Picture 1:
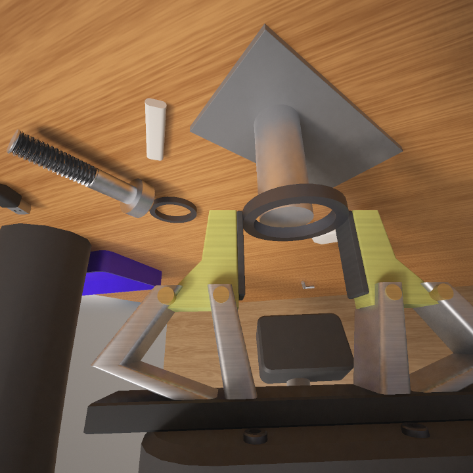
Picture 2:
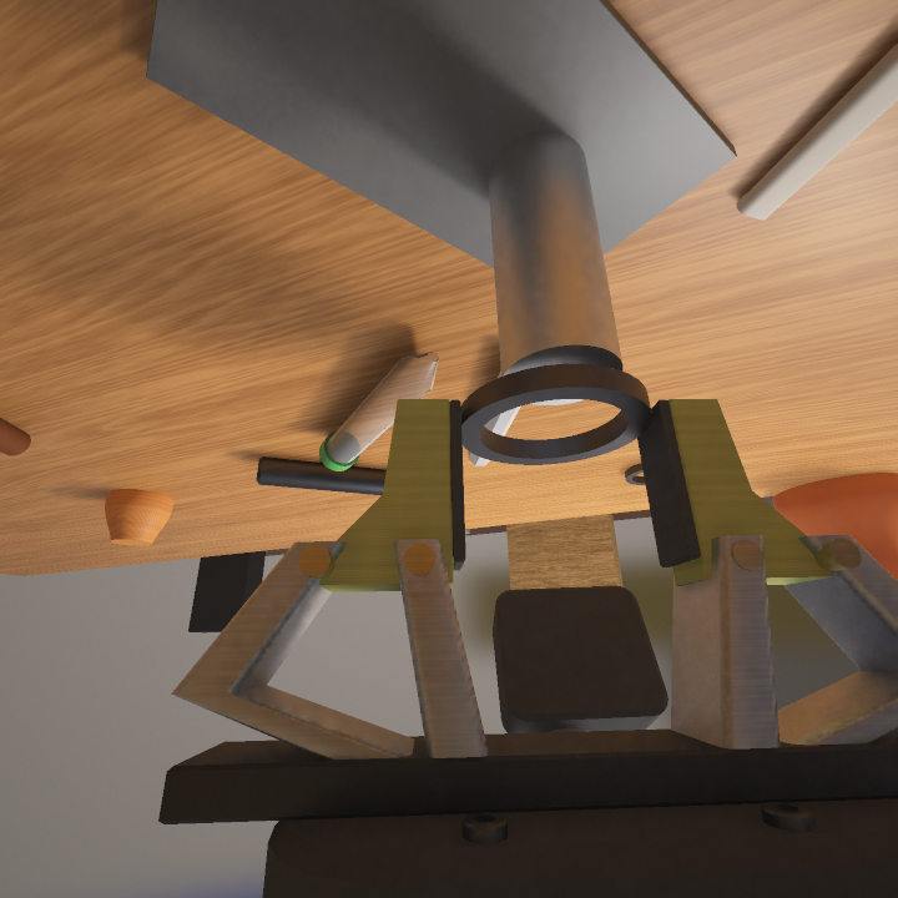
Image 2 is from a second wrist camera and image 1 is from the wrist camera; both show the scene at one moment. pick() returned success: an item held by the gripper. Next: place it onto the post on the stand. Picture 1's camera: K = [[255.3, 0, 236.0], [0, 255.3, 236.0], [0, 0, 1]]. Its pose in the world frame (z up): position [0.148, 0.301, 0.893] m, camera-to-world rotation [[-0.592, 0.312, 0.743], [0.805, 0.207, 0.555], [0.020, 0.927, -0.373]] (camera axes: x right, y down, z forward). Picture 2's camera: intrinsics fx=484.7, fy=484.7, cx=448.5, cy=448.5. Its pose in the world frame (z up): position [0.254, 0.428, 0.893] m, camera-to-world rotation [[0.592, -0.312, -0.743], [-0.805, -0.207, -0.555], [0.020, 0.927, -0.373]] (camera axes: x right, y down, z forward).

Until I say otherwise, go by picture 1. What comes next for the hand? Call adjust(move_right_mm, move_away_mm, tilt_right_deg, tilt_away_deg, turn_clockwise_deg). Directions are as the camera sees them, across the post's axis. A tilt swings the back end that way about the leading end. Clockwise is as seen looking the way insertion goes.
adjust(-2.5, 9.3, 0, 0, 0)
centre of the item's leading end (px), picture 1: (292, 211)
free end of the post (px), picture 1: (286, 219)
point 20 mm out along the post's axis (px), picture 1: (291, 270)
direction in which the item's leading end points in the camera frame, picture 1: [-0.02, -0.93, 0.37]
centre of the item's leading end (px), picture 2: (549, 411)
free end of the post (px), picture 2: (561, 378)
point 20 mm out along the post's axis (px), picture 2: (574, 489)
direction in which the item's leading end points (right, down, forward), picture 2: [-0.02, -0.93, 0.37]
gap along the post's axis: 2 mm
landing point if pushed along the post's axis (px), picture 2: (549, 404)
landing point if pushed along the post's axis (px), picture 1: (291, 207)
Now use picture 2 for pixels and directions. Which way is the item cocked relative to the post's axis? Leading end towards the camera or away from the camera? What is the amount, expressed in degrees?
0.0°
